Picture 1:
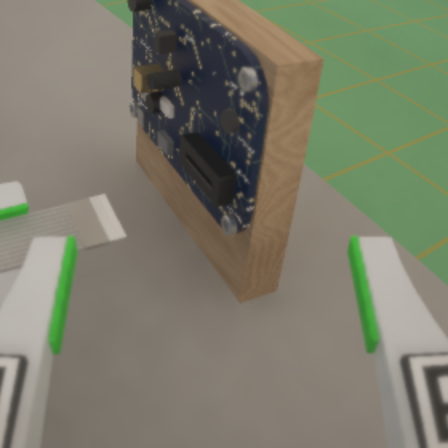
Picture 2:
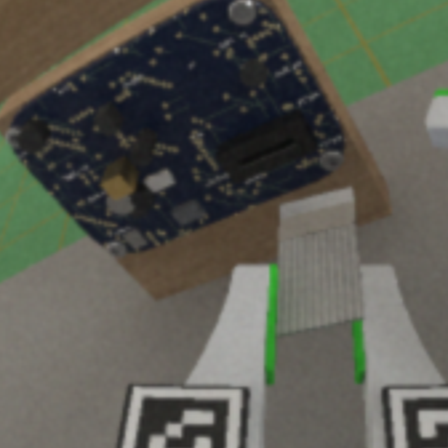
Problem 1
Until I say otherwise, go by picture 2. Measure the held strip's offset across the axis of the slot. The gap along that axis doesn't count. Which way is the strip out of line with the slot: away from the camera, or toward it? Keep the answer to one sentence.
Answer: It is out of line toward the camera.
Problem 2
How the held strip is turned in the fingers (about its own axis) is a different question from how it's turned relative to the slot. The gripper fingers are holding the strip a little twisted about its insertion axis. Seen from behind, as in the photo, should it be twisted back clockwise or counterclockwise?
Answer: Clockwise
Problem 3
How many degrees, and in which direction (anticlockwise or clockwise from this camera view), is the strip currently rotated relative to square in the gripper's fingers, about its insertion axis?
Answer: 17.9°, anticlockwise
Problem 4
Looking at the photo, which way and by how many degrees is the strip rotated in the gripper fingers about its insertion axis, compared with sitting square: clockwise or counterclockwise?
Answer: counterclockwise, 17.9°
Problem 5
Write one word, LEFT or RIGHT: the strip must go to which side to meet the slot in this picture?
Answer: LEFT
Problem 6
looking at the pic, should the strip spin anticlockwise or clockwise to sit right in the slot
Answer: anticlockwise
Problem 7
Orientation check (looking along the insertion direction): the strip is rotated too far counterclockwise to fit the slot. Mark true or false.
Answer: False
